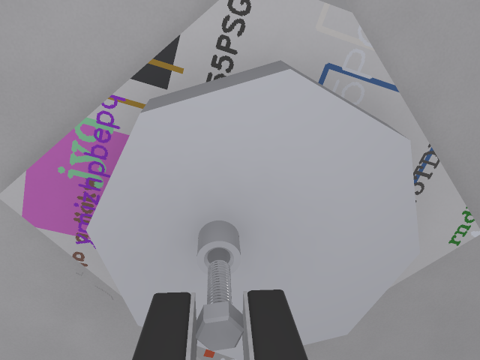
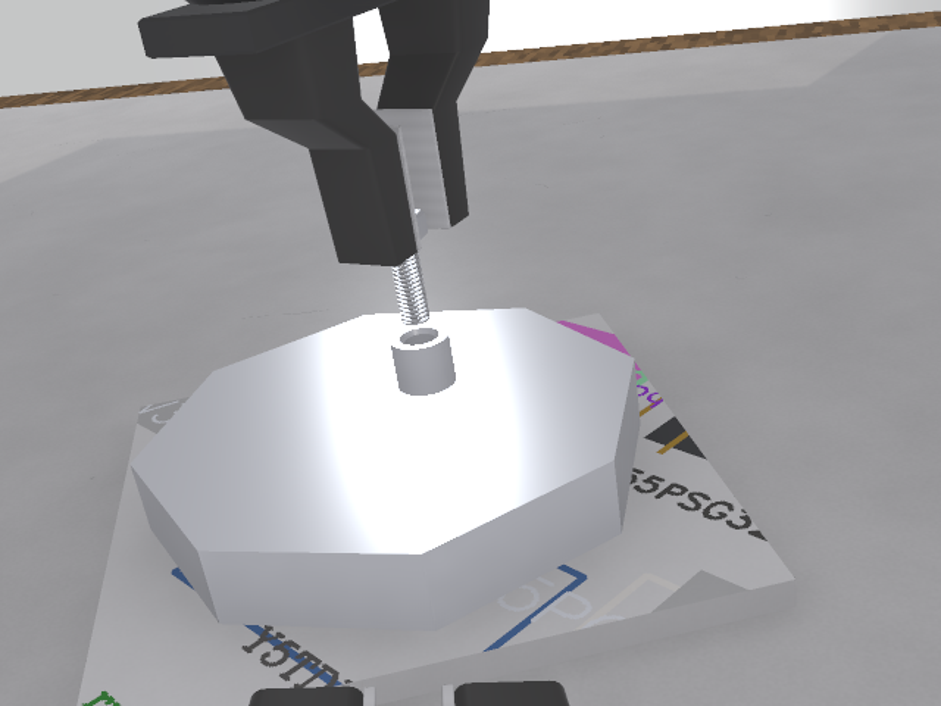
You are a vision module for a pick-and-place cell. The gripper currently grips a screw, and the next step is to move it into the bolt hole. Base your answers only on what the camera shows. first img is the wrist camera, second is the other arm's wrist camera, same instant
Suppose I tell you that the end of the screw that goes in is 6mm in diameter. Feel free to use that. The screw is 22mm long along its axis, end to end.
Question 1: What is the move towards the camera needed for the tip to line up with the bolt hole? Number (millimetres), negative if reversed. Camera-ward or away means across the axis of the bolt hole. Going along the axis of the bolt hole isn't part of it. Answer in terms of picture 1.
0

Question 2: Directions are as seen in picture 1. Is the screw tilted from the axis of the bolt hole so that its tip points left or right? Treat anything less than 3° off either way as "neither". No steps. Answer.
neither
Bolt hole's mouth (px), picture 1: (218, 259)
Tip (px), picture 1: (219, 268)
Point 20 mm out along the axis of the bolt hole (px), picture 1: (219, 314)
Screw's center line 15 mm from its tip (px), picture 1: (219, 310)
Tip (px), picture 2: (415, 319)
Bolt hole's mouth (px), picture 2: (419, 336)
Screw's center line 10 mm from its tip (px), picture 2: (407, 273)
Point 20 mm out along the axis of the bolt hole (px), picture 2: (402, 244)
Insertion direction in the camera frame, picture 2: [0.14, 0.89, 0.43]
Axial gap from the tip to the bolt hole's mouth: 4 mm
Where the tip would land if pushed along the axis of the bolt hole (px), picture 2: (418, 336)
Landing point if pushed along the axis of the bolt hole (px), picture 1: (218, 259)
